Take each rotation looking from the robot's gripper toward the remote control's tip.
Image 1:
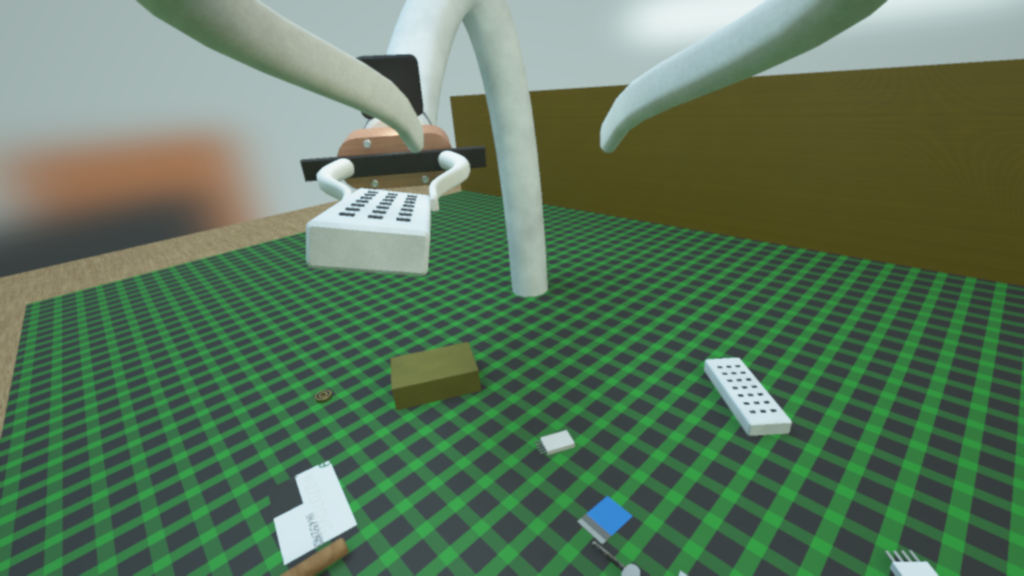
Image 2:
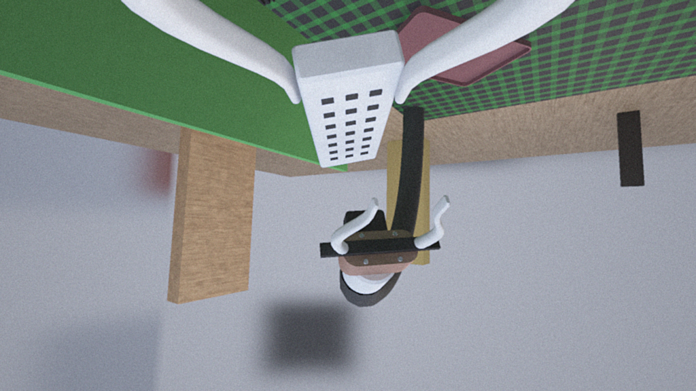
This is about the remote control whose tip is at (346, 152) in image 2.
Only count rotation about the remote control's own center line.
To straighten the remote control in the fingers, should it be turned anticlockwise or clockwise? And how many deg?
11° clockwise

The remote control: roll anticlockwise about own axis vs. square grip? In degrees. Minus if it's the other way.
11
